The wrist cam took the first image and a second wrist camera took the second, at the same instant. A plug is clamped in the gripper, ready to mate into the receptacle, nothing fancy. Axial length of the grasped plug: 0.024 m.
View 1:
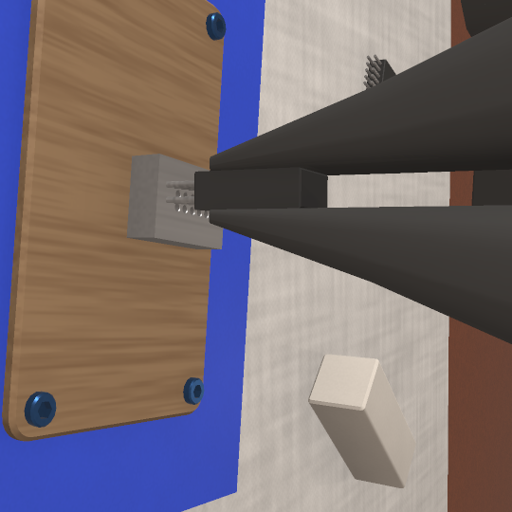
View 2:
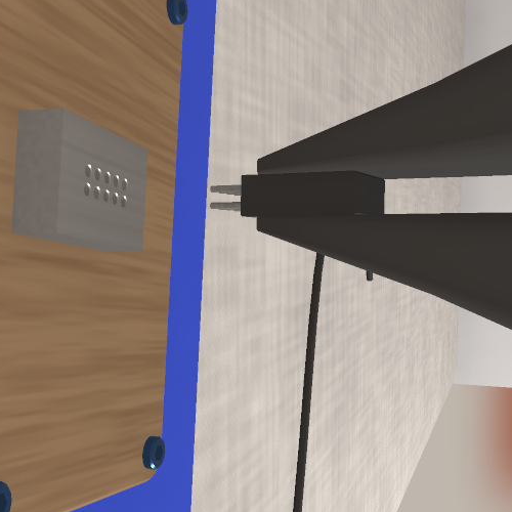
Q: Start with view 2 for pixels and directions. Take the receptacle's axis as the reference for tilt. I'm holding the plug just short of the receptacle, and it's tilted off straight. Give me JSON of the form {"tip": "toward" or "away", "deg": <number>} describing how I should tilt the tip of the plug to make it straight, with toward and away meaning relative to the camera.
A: {"tip": "toward", "deg": 7}
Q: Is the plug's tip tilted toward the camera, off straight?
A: No.
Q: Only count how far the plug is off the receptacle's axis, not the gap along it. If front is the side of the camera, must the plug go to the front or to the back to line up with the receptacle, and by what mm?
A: To the front, 18.7 mm.
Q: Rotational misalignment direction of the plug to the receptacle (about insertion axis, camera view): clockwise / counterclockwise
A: counterclockwise
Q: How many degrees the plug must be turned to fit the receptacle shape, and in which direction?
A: 6° clockwise
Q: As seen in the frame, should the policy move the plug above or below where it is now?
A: Above
